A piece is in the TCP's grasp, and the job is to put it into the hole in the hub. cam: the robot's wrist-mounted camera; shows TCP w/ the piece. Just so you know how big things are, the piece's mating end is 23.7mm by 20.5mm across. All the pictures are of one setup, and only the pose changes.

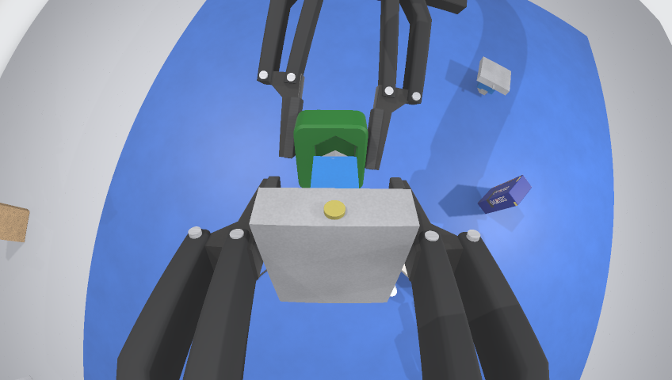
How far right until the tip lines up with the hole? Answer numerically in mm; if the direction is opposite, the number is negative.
0.0
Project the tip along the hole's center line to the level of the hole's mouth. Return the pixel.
[335, 156]

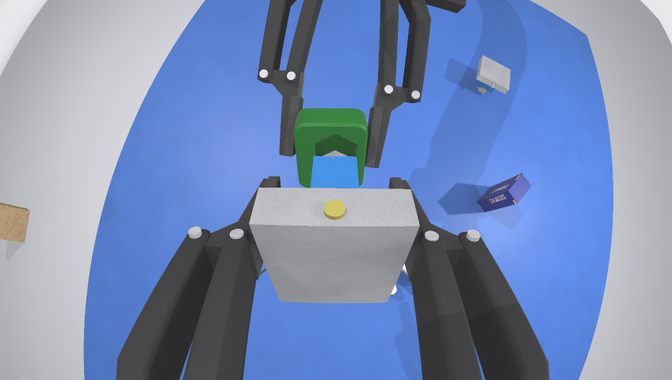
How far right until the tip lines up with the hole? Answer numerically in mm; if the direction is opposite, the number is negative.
0.0
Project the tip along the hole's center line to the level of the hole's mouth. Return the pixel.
[335, 155]

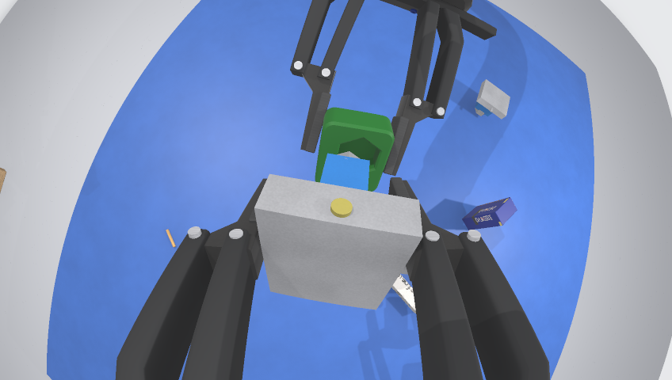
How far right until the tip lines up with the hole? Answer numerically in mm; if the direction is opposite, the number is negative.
+6.1
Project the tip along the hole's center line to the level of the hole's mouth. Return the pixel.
[346, 155]
